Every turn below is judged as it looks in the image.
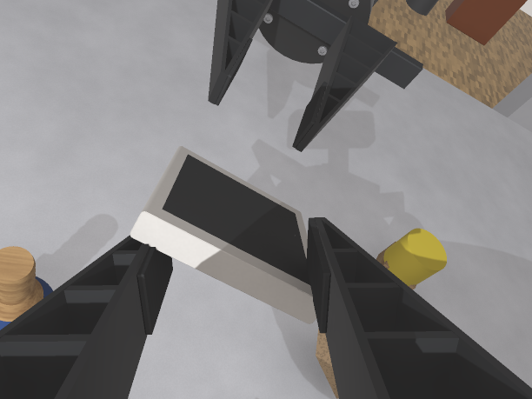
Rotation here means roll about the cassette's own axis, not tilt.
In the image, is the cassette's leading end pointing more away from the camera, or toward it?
Away

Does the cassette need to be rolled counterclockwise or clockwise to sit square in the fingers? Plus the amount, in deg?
Counterclockwise, 31.5 degrees
